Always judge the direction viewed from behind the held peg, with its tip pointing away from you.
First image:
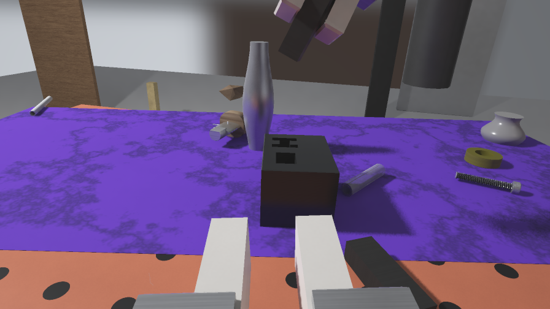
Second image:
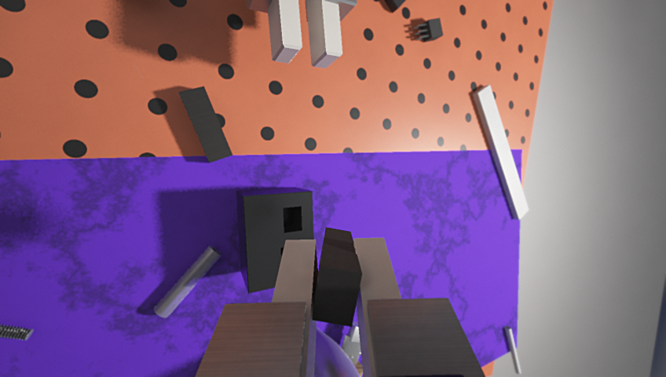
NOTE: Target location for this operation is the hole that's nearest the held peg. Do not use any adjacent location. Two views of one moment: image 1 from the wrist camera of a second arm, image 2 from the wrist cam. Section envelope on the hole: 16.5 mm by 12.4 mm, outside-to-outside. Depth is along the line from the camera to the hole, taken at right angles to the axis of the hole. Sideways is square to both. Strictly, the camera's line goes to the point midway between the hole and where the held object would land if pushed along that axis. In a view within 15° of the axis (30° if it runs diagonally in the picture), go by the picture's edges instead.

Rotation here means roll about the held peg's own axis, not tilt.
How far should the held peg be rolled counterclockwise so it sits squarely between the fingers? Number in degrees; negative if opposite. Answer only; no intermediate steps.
+12
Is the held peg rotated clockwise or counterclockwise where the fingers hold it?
Clockwise
